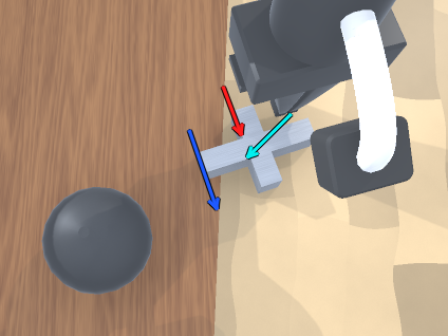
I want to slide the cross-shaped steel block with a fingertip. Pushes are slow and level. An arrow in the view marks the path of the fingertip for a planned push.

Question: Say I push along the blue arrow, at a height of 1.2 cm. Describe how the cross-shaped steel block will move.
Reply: It slides, and turns counterclockwise by about 45° (seen from above).

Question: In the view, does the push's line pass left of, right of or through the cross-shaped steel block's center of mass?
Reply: Left of it

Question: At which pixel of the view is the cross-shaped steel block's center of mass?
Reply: (255, 149)

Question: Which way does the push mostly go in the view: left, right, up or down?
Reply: down
